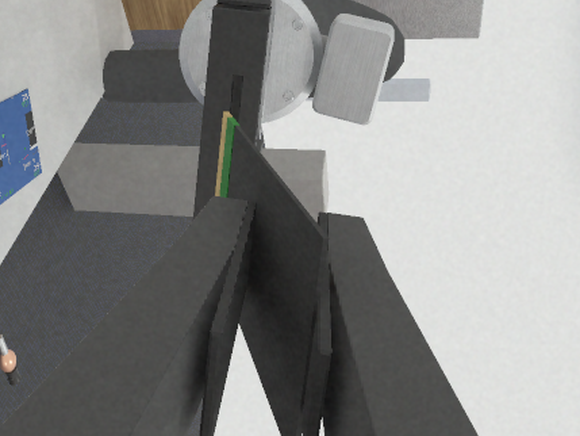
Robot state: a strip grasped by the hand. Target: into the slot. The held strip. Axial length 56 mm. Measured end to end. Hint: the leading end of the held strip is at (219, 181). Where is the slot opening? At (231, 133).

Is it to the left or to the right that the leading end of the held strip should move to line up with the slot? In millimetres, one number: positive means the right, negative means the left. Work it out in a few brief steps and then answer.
Tip at (219, 181), slot at (231, 133)
Gap along the axis ≈ 36.5 mm
Pushed straight in, it lands at (232, 132)
Its miss has a component of 0.5 px to the right
Scale that way ≈ 3.73 px/mm
Offset = 0.5 / 3.73 = 0.1 mm
Final answer: -0.1
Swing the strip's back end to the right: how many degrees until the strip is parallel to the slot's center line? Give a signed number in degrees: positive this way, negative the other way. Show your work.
Tip at (219, 181)
50 mm back along its center line: (293, 324)
If it were straight, that would be at (179, 326)
The difference has a component of 110.7 px to the right
At about 7.91 px/mm, that's 110.7 / 7.91 = 14.0 mm
Its back end leans asin(14.0 / 50) = 16° that way, so its tip points to the left
Final answer: -16
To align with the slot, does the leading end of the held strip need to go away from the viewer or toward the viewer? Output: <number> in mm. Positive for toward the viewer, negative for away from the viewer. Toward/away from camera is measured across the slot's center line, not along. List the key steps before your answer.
Tip at (219, 181), slot at (231, 133)
Gap along the axis ≈ 36.5 mm
Pushed straight in, it lands at (232, 132)
Its miss has a component of 0.9 px toward the viewer
Scale that way ≈ 3.59 px/mm
Offset = 0.9 / 3.59 = 0.3 mm
Final answer: -0.3
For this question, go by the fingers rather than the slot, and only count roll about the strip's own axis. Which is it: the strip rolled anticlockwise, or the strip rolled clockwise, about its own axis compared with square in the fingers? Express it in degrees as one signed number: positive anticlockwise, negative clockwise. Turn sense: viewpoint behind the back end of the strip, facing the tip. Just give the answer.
0
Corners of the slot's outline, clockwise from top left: (233, 75), (242, 76), (230, 188), (221, 187)
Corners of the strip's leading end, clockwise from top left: (223, 112), (228, 112), (215, 247), (209, 247)
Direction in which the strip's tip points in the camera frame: [-0.25, -0.21, 0.95]
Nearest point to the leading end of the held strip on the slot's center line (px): (218, 182)
